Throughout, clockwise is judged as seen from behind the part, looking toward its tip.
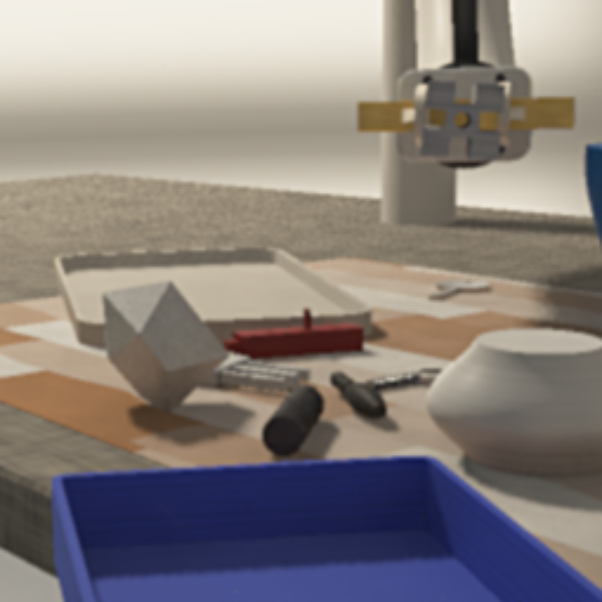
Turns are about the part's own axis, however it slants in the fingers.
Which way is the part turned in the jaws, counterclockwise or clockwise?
counterclockwise
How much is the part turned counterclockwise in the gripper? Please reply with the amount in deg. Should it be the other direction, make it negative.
+5
